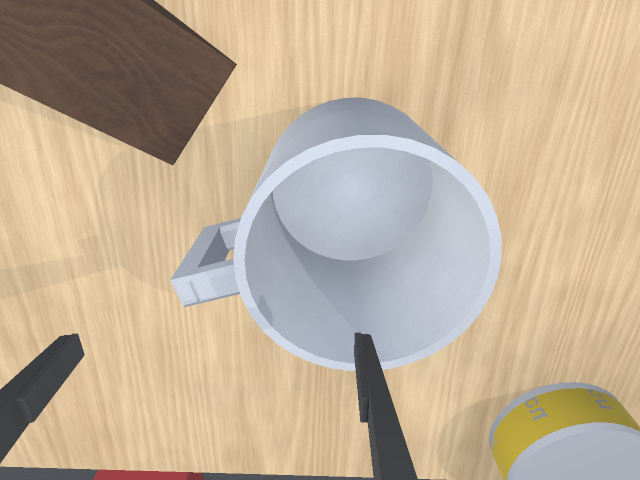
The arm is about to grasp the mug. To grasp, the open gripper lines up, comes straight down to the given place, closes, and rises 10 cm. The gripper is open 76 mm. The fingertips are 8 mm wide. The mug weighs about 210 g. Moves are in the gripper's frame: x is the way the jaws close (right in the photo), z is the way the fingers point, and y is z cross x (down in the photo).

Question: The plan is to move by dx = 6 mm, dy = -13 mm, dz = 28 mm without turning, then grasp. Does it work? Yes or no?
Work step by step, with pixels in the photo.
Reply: Open fingertips: (133, 256) and (367, 255)
Their height above the table: 76 mm
Way in: clear.
The fingers overlap it by 6 mm from their tips.
Width at the pads: 3 mm
Once gripped, the pads press on it head-on.
Weight: about 210 g
Center of mass: (342, 216), 34 mm horizontally from the middle of where it's gripped
The pads can hold that.
Answer: Yes
